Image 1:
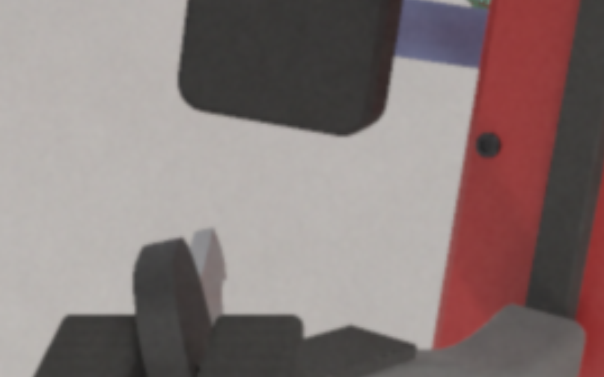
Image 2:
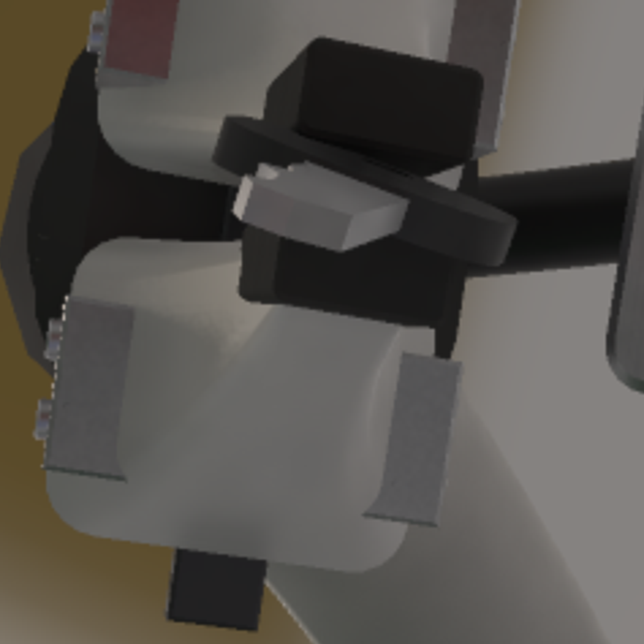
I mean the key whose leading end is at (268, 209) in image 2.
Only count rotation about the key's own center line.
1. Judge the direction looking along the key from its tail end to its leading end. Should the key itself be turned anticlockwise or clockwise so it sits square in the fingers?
Clockwise
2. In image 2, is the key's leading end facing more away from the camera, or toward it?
Toward
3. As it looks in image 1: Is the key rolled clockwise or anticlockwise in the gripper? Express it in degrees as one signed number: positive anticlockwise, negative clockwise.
11
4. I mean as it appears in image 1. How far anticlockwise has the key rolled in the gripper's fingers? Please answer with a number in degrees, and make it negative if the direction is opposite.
11
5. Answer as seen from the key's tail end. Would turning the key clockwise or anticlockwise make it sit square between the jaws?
Clockwise
